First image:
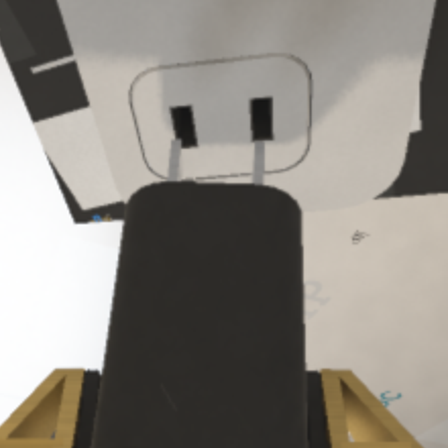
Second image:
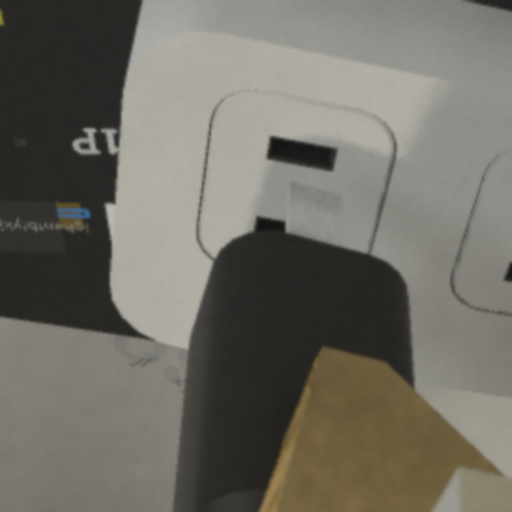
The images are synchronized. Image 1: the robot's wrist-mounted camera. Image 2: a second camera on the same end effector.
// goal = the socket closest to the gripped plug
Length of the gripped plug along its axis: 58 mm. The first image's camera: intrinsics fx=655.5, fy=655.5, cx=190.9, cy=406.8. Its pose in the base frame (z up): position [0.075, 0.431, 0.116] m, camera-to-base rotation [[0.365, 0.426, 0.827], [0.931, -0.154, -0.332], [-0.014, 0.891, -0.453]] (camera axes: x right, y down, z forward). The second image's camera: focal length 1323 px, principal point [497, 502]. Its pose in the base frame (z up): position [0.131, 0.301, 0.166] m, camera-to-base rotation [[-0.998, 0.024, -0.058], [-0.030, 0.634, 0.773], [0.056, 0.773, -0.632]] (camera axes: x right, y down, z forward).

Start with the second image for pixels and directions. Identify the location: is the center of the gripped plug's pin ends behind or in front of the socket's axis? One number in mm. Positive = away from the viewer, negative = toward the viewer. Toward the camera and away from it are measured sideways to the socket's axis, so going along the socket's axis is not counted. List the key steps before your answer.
The second image: leading end at [299, 230], socket at [294, 194]
The first image: leading end at [217, 155], socket at [222, 124]
Let g be the gap along the axis, d the offset away from the second image's camera, and s the offset to the right in the second image
s ≈ 1.0 mm
In the second image it looks 4.4 mm out along the axis: 0.61 g + 0.79 d = 4.4
In the first image it looks -0.9 mm across the axis (right is positive): 0.98 d - 0.19 s = -0.9
Solving: g = 8.2 mm, d = -0.7 mm
=> -0.7

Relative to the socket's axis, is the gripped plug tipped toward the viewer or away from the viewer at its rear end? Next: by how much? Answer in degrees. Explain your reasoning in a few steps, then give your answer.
Leading end at [299, 230]
30 mm back along its center line: [296, 398]
If it were straight, that would be at [288, 406]
The difference has a component of 7.6 px toward the viewer
At about 6.28 px/mm, that's 7.6 / 6.28 = 1.2 mm
Its rear end leans asin(1.2 / 30) = 2° that way, so its leading end points away from the viewer
=> 2° toward

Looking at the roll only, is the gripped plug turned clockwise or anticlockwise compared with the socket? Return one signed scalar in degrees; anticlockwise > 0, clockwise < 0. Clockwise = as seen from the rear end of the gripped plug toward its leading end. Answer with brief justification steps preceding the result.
Across its leading end, its midline runs from [274, 224] to [323, 237]
Matched to the socket, that would run from [273, 226] to [324, 235]
So it's rolled about 7° clockwise
=> -7

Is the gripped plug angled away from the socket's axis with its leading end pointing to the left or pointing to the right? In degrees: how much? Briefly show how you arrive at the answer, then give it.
Leading end at [299, 230]
30 mm back along its center line: [296, 398]
If it were straight, that would be at [288, 406]
The difference has a component of 6.9 px to the right
At about 9.25 px/mm, that's 6.9 / 9.25 = 0.7 mm
Its rear end leans asin(0.7 / 30) = 1° that way, so its leading end points to the left
=> 1° left
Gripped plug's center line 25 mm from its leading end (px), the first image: [210, 282]
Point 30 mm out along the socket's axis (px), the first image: [224, 269]
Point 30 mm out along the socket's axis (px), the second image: [283, 358]
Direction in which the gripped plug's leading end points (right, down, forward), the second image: [-0.09, -0.75, 0.66]
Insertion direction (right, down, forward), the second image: [-0.06, -0.77, 0.63]
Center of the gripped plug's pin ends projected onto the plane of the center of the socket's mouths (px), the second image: [301, 190]
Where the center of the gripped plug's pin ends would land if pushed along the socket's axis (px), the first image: [217, 120]
